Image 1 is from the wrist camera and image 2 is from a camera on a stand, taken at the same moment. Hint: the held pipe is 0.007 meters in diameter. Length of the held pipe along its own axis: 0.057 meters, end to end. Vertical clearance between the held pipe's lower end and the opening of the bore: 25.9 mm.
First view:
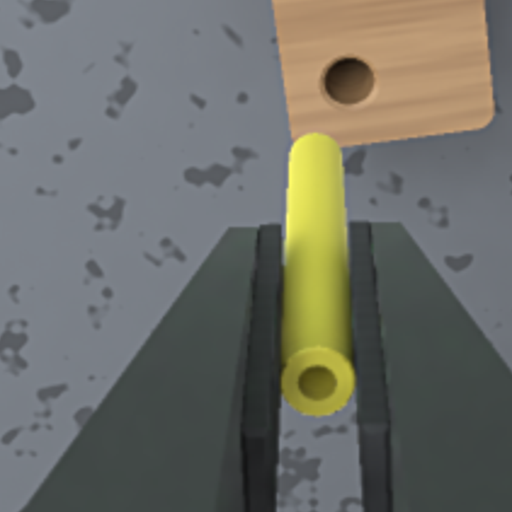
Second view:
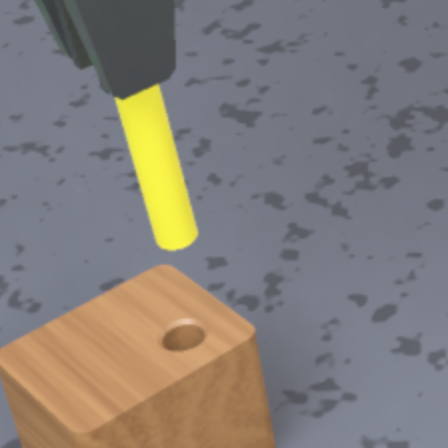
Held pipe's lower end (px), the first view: [315, 158]
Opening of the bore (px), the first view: [349, 83]
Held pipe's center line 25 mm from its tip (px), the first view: [316, 236]
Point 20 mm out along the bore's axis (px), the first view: [359, 136]
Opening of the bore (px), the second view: [182, 334]
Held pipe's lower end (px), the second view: [176, 236]
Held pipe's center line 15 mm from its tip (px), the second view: [158, 167]
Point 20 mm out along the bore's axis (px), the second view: [164, 248]
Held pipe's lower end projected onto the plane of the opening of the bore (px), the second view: [201, 350]
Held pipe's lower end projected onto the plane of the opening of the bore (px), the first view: [308, 86]
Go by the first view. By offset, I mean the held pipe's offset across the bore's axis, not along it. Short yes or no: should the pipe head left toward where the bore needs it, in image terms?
No
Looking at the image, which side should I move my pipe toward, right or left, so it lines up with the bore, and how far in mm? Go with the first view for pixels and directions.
Right, 6.2 mm
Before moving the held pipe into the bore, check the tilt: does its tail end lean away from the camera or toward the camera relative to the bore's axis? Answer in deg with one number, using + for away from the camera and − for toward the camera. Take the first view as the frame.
-3.9
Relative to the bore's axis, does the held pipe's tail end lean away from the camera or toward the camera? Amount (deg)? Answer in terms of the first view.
Toward, 3.9°
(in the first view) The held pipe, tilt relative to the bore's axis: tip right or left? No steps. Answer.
Right
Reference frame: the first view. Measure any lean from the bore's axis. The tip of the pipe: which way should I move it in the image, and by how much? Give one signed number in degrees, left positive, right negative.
1.7°
